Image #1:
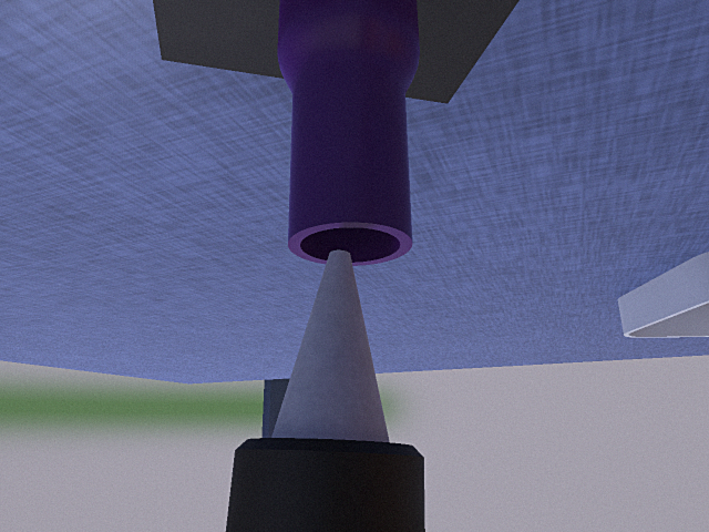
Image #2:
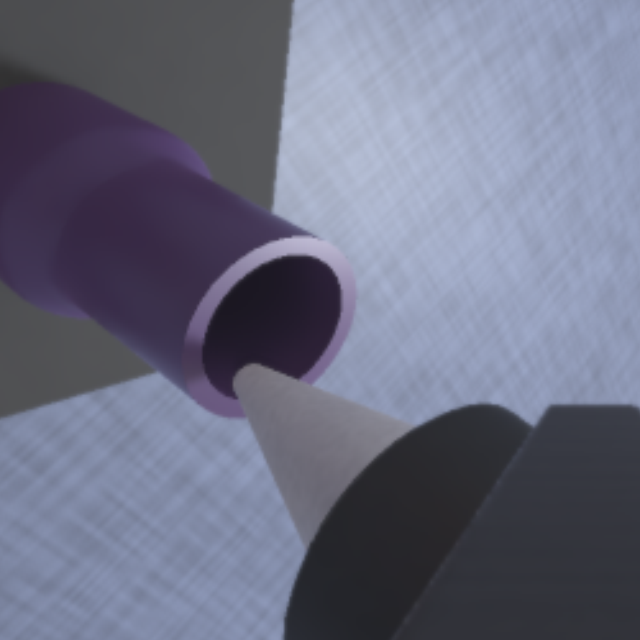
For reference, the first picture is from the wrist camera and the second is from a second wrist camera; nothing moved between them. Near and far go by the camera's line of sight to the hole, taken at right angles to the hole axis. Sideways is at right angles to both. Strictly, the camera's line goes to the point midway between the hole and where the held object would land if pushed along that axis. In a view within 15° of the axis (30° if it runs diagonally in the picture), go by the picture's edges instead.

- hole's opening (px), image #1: (350, 246)
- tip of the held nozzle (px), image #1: (339, 254)
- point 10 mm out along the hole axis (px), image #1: (350, 327)
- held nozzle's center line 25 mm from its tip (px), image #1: (327, 497)
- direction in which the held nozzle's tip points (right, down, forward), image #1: [0.04, -0.93, 0.37]
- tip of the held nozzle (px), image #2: (248, 378)
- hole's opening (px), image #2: (277, 326)
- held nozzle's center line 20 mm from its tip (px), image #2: (411, 531)
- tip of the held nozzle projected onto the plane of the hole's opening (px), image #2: (230, 365)
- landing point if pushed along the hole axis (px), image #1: (339, 234)
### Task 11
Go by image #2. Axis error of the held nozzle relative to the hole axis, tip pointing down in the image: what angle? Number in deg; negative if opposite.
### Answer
-4
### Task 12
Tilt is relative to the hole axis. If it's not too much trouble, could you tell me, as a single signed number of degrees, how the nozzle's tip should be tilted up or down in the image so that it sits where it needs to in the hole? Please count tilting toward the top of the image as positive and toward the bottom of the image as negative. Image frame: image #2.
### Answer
-4°
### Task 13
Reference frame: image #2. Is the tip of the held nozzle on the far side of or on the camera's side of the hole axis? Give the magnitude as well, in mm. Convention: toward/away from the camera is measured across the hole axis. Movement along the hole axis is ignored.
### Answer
camera's side, 1.2 mm
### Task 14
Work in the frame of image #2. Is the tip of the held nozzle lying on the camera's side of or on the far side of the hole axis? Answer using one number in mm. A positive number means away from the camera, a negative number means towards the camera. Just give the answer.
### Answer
-1.2
